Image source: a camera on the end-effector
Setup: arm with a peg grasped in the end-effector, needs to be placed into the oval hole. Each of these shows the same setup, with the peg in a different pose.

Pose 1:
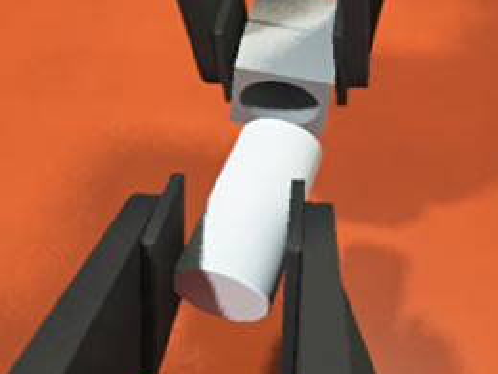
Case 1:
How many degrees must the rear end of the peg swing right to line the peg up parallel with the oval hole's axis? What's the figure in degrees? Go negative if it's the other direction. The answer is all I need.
9
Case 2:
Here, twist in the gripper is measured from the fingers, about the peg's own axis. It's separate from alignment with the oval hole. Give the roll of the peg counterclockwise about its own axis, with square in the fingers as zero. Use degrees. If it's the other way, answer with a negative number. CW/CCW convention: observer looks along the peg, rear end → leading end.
-6
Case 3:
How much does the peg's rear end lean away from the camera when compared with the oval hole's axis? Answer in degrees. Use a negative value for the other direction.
-3
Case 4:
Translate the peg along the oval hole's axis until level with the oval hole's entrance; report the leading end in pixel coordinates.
(288, 105)
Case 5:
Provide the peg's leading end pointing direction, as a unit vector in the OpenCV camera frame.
[0.23, -0.54, 0.81]

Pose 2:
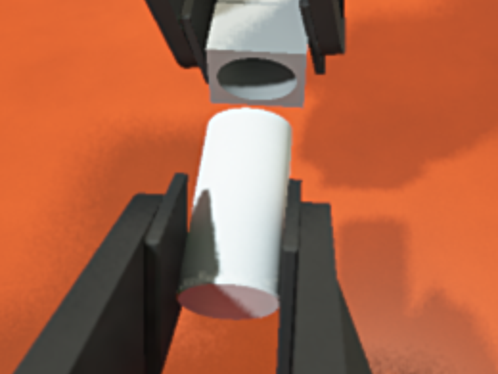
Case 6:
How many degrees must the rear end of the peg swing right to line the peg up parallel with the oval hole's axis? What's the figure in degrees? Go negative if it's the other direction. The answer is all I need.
0
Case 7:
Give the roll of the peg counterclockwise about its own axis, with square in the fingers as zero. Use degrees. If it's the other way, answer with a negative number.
0
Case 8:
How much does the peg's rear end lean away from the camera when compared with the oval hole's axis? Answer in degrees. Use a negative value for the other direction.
0
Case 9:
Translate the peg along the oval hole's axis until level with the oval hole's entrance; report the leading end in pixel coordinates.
(256, 80)
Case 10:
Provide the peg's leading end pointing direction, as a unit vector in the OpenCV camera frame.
[0.02, -0.65, 0.76]

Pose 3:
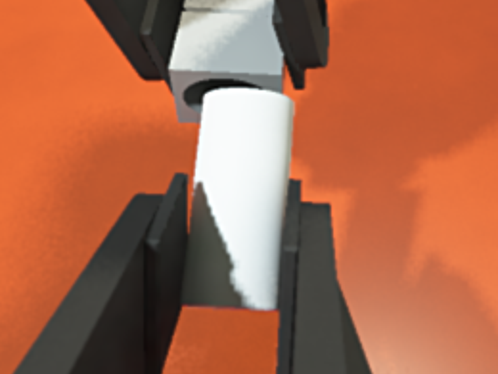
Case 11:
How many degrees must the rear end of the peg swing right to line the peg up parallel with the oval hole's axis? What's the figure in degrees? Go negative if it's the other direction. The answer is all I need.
-2
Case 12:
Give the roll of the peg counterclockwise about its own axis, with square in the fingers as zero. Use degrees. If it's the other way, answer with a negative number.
0
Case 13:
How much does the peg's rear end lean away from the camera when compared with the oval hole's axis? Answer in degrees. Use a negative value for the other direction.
20
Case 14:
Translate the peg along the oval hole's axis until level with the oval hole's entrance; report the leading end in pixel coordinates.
(250, 88)
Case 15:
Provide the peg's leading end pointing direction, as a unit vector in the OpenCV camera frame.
[0.05, -0.91, 0.40]

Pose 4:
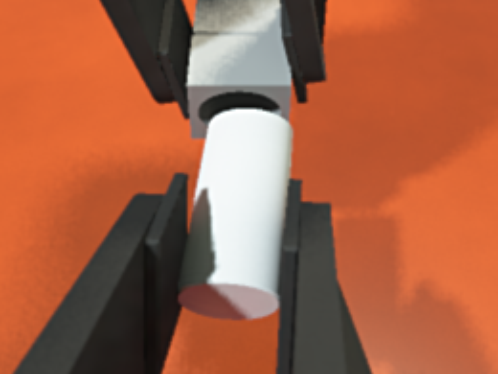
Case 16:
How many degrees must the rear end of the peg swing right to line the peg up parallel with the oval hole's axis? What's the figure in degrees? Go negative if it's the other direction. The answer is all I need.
5
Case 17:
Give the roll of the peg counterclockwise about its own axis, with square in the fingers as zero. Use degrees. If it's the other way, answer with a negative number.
0
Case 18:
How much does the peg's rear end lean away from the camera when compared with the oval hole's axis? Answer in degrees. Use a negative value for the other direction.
0
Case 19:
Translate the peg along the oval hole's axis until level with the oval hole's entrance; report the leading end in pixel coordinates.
(251, 106)
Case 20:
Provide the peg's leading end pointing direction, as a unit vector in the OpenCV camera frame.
[0.03, -0.65, 0.76]

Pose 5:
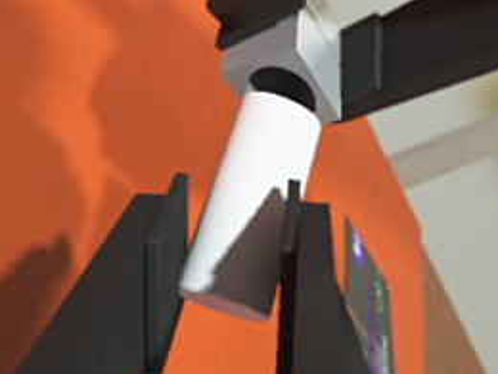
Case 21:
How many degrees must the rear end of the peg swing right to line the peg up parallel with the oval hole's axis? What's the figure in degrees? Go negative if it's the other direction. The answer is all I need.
11
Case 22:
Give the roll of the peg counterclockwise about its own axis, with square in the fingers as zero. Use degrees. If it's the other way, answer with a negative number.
-28
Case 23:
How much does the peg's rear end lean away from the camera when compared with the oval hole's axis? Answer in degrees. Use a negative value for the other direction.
17
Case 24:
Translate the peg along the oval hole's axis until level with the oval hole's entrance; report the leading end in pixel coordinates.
(282, 96)
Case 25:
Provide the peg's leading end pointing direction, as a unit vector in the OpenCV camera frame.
[0.24, -0.81, 0.54]
